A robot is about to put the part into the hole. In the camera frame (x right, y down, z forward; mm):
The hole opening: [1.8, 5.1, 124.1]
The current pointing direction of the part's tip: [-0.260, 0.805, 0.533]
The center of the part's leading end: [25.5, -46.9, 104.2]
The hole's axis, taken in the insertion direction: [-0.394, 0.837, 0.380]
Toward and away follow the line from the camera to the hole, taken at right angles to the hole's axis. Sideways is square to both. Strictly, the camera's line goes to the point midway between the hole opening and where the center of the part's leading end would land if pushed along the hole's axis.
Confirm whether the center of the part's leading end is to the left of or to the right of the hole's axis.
left
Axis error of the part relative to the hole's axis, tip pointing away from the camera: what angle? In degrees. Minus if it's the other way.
10
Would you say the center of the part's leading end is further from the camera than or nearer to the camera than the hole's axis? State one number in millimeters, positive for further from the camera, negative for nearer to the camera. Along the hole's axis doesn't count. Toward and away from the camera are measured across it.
3.2
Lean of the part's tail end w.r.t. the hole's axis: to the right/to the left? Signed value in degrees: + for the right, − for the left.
-6
